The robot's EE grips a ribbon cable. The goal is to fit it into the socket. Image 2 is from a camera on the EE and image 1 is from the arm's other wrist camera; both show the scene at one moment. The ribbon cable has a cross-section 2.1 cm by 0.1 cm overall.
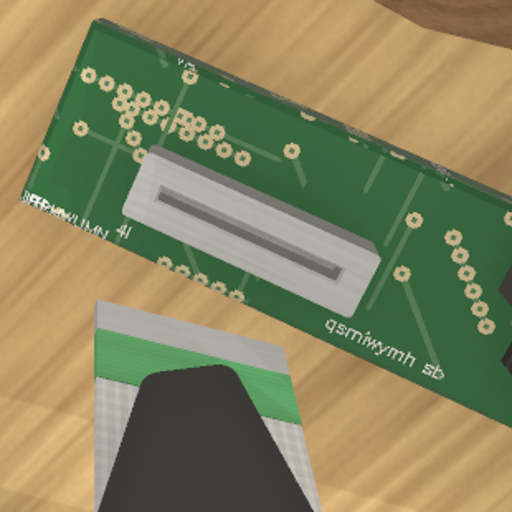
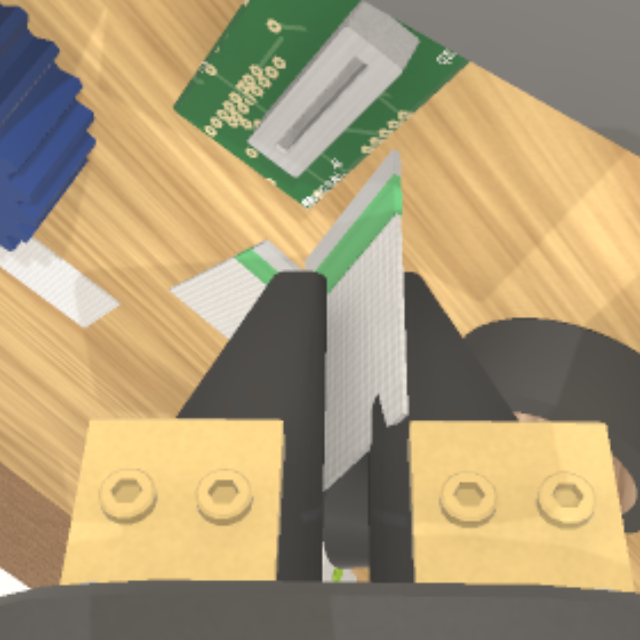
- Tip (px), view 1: [190, 326]
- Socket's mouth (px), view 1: [248, 234]
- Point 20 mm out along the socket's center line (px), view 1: [249, 301]
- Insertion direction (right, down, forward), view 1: [0.17, -0.15, 0.97]
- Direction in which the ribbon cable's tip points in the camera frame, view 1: [0.00, -0.52, 0.85]
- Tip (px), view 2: [350, 208]
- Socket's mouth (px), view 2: [318, 109]
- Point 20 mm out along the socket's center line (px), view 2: [241, 232]
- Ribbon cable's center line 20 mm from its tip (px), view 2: [349, 341]
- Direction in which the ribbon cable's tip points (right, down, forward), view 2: [0.02, -0.79, 0.61]
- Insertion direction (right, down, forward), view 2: [0.42, -0.78, 0.47]
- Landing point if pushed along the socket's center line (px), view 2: [374, 166]
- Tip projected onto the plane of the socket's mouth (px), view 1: [194, 301]

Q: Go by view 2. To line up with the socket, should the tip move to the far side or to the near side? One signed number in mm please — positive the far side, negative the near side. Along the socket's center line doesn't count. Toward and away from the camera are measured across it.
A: -3.8

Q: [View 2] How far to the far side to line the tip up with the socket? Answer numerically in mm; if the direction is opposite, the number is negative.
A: -3.8

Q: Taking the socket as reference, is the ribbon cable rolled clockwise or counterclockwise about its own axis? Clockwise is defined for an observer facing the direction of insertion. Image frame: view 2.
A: Counterclockwise

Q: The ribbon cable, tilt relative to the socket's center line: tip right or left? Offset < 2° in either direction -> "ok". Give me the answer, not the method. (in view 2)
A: Left

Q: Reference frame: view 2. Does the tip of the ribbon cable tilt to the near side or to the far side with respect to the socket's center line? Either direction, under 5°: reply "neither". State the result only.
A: Far side

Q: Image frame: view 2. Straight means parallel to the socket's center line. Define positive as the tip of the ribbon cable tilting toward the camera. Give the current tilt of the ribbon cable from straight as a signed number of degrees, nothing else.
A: -15

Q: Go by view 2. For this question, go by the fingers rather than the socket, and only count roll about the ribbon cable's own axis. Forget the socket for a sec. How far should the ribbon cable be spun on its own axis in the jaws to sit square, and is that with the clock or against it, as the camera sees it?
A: 29 degrees against the clock

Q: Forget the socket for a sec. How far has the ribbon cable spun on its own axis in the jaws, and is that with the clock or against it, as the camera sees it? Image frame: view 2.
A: 29 degrees with the clock

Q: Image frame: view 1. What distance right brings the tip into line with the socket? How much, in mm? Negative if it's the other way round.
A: 5.4
